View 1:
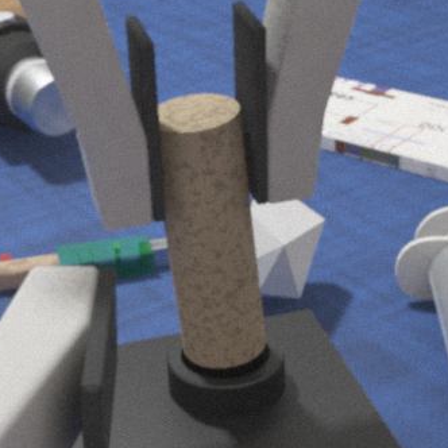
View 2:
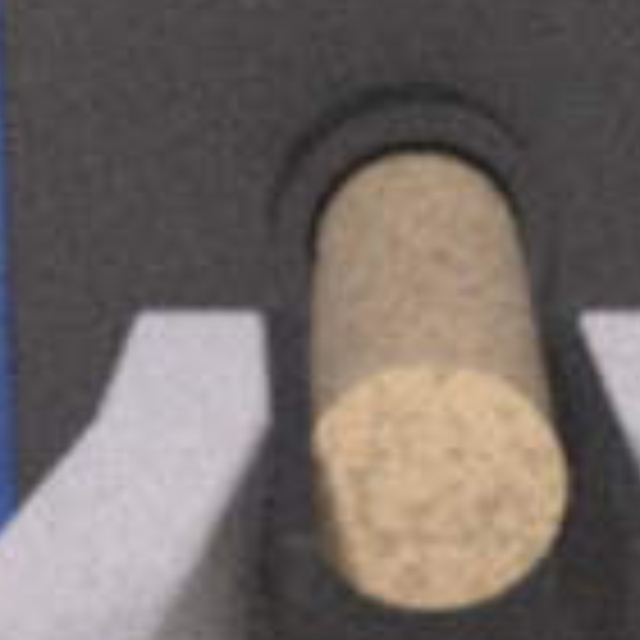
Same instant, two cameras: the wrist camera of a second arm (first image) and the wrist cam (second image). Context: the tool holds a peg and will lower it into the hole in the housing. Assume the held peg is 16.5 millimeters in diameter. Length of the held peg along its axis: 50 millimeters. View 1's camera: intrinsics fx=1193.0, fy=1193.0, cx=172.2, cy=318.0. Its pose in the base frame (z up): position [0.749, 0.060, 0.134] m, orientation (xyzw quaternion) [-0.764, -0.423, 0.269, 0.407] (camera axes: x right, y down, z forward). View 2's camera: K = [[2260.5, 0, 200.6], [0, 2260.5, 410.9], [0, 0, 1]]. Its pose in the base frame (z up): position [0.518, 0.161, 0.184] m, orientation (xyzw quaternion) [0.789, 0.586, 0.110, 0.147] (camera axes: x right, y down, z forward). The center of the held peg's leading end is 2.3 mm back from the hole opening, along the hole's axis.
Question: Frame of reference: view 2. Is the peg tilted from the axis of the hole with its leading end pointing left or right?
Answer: right

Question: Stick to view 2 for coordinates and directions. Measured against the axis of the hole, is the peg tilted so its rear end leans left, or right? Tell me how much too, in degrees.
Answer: 4° left

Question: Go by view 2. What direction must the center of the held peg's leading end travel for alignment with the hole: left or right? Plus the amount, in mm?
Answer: 0.0 mm
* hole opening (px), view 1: (225, 353)
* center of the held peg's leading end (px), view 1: (224, 343)
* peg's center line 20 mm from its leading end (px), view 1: (213, 257)
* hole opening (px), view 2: (415, 243)
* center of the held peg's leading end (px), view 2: (417, 251)
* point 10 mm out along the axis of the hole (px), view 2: (426, 280)
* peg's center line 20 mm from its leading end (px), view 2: (422, 331)
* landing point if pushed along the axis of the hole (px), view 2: (415, 243)
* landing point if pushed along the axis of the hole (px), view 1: (225, 353)
